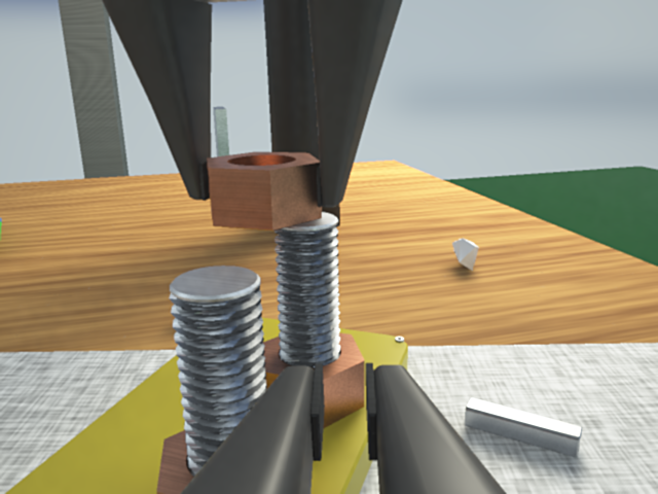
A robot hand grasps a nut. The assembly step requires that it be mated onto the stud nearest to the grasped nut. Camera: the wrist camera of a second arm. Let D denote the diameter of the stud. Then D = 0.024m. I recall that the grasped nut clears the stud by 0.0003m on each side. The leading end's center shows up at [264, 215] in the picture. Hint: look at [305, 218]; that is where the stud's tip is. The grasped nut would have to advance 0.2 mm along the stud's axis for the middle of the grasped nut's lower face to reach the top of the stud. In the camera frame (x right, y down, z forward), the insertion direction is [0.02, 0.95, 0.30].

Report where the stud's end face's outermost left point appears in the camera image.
[275, 219]
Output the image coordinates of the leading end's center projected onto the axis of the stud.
[305, 218]
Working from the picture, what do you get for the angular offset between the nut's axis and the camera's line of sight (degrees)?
76°
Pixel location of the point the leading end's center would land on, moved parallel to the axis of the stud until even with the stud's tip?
[264, 215]
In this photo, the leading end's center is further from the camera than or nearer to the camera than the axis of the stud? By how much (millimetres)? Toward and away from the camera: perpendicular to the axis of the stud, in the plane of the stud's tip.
further, 7 mm
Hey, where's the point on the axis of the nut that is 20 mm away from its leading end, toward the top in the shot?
[261, 161]
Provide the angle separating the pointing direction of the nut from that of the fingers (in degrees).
0°
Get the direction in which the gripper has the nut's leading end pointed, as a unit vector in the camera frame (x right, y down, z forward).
[0.02, 0.95, 0.30]
